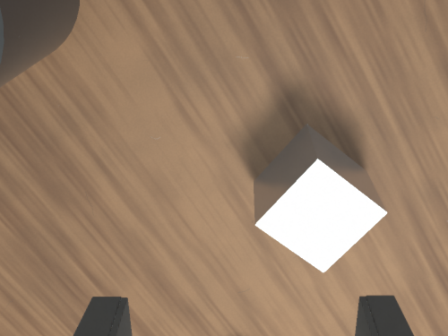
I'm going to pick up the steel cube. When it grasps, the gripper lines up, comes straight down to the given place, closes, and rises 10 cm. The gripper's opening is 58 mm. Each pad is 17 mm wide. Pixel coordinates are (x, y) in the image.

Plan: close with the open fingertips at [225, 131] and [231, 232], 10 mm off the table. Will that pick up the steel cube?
No.
